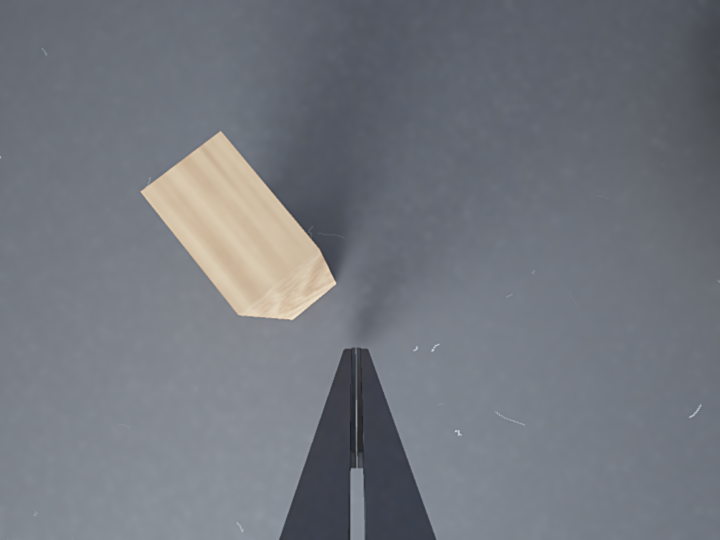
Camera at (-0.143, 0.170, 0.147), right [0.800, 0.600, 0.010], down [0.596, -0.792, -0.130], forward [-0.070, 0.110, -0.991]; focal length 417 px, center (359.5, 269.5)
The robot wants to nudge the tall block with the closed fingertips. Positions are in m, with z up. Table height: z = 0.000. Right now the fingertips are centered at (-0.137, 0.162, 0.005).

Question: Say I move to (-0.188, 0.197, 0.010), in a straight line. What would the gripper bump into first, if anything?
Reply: The tall block
